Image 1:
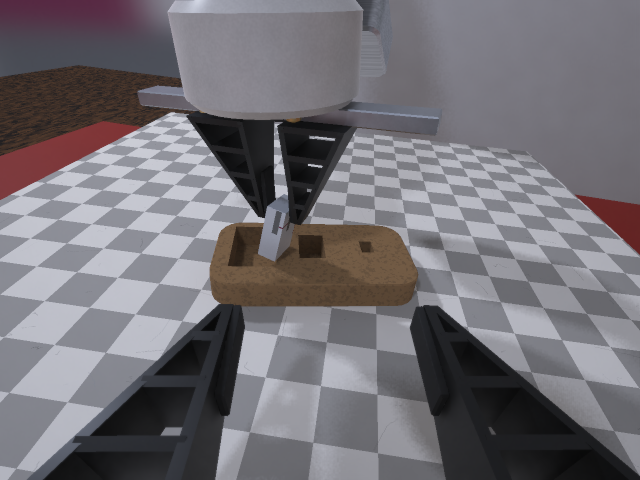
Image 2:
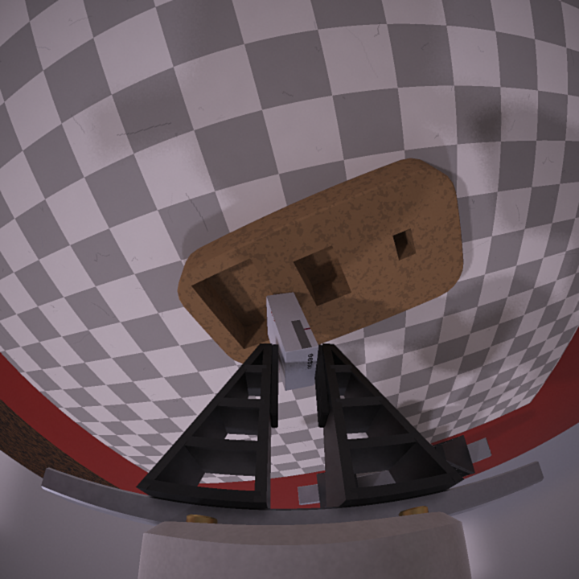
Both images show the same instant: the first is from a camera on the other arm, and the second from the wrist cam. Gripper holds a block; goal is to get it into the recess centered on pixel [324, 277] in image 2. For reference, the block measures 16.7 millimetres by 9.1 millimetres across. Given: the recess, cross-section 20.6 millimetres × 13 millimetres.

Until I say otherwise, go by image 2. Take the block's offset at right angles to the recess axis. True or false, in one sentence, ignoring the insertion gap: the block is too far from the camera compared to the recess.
True, it is too far from the camera.
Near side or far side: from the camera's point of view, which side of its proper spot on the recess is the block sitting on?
Far side
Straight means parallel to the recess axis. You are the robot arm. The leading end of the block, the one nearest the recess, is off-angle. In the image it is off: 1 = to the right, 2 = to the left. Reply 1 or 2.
2
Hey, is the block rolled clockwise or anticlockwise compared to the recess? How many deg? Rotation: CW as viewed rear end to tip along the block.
clockwise, 26°
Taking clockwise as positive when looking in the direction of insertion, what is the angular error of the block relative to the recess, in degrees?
26°
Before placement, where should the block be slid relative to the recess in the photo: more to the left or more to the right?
It should be slid more to the right.
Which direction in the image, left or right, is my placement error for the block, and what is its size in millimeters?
Left, 16.6 mm
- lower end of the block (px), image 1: x=274, y=250
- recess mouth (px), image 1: x=311, y=246
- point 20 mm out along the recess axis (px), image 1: x=314, y=211
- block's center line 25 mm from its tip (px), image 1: x=284, y=205
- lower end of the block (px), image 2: x=280, y=313
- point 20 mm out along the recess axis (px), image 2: x=336, y=320
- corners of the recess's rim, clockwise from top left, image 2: x=293, y=261, x=332, y=245, x=351, y=292, x=316, y=306
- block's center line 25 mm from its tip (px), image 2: x=299, y=366
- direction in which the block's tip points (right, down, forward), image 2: [-0.25, -0.54, 0.80]
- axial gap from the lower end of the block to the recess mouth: 1.4 mm
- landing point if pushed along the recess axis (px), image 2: x=279, y=311
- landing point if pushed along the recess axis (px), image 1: x=274, y=252
